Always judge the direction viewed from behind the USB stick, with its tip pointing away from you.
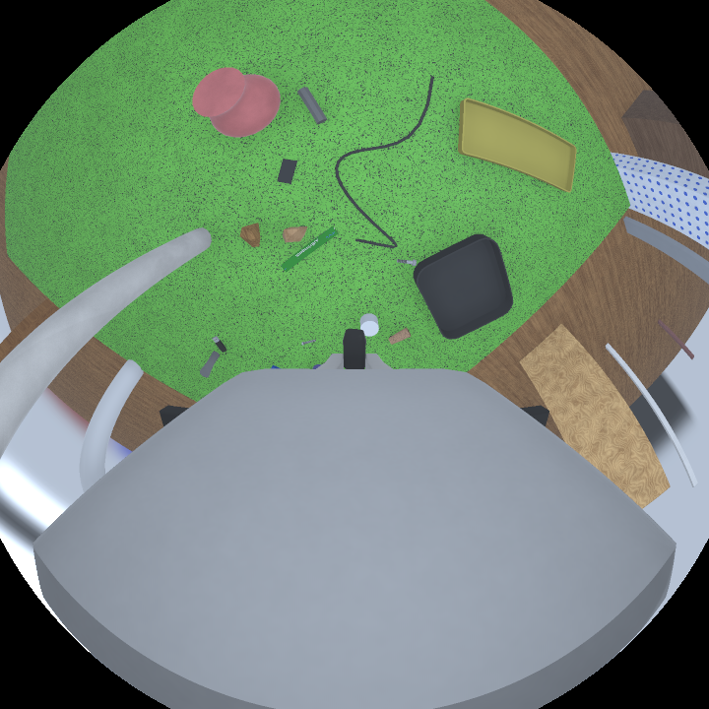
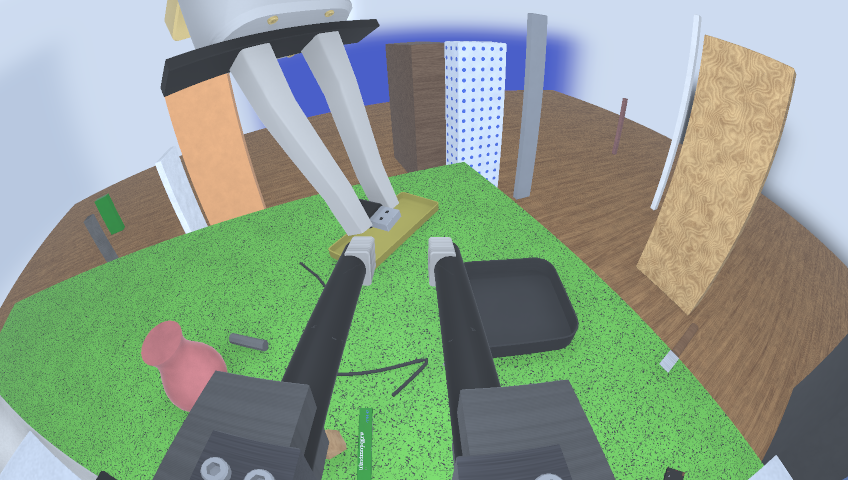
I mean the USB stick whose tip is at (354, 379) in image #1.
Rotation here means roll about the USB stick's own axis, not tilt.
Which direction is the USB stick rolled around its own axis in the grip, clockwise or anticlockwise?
Clockwise

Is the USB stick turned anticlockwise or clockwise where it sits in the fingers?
Clockwise
